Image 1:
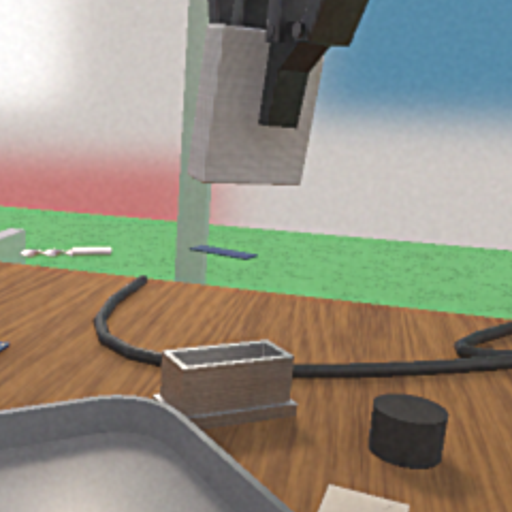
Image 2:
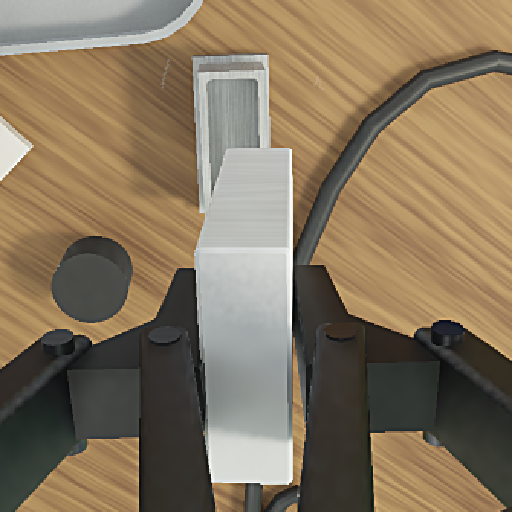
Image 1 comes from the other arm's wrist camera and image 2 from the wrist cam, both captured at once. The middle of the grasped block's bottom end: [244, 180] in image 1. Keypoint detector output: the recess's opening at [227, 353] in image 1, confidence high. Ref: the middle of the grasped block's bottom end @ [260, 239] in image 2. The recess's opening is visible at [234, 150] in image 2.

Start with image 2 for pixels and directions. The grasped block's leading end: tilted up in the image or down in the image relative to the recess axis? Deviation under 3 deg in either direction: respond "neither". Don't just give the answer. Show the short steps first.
Leading end at [260, 239]
30 mm back along its center line: [253, 309]
If it were straight, that would be at [271, 303]
The difference has a component of 6.4 px down in the image
At about 5.46 px/mm, that's 6.4 / 5.46 = 1.2 mm
Its rear end leans asin(1.2 / 30) = 2° that way, so its leading end points up in the image
=> neither

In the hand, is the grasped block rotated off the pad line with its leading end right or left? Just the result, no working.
right

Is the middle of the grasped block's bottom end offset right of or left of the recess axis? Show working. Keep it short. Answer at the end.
Leading end at [260, 239], recess at [234, 150]
Gap along the axis ≈ 62.8 mm
Pushed straight in, it lands at [247, 162]
Its miss has a component of 12.6 px right
Scale that way ≈ 3.53 px/mm
Offset = 12.6 / 3.53 = 3.6 mm
=> right

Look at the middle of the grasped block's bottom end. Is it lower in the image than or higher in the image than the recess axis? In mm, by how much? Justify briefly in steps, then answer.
Leading end at [260, 239], recess at [234, 150]
Gap along the axis ≈ 62.8 mm
Pushed straight in, it lands at [247, 162]
Its miss has a component of 11.4 px down in the image
Scale that way ≈ 3.43 px/mm
Offset = 11.4 / 3.43 = 3.3 mm
=> lower, 3.3 mm

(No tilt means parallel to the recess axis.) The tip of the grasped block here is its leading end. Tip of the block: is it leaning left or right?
Right.

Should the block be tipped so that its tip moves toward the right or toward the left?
Its tip should move toward the left.
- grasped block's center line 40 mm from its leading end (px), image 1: [263, 61]
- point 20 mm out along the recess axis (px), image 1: [231, 301]
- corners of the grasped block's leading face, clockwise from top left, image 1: [188, 175], [281, 178], [298, 185], [203, 183]
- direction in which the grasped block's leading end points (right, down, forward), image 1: [-0.10, 0.94, 0.33]
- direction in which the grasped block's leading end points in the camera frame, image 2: [0.06, -0.37, 0.93]
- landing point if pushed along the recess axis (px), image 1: [231, 349]

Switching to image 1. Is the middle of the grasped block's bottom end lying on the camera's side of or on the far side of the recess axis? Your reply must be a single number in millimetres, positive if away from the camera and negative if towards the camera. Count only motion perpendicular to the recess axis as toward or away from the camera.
4.7

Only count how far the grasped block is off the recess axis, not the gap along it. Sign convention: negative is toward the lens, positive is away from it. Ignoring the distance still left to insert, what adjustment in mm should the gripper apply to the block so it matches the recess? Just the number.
-4.7
